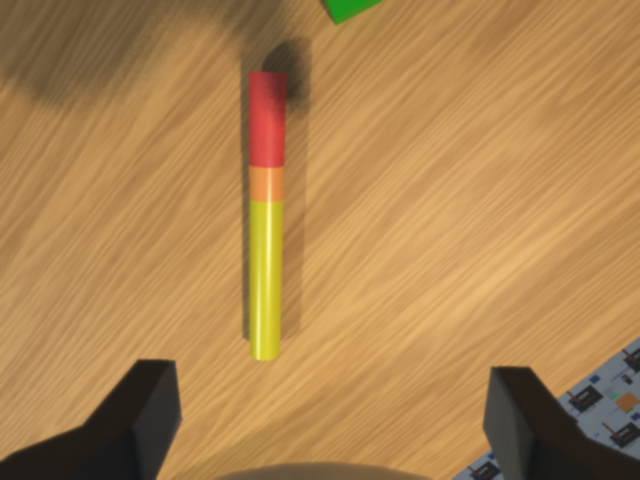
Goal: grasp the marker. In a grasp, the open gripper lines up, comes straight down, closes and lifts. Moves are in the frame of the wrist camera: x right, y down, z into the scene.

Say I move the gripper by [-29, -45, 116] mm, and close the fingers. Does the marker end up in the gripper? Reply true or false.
true

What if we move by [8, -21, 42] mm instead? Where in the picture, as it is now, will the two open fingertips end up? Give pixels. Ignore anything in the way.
[241, 283] and [462, 287]

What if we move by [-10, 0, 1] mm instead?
[137, 389] and [441, 396]

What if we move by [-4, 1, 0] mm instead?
[163, 392] and [470, 399]

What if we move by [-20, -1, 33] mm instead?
[147, 351] and [381, 355]

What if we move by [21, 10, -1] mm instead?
[267, 434] and [578, 441]

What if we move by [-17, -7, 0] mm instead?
[108, 361] and [414, 368]

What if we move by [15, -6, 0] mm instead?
[241, 363] and [549, 369]

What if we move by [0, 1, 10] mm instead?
[191, 379] and [471, 385]
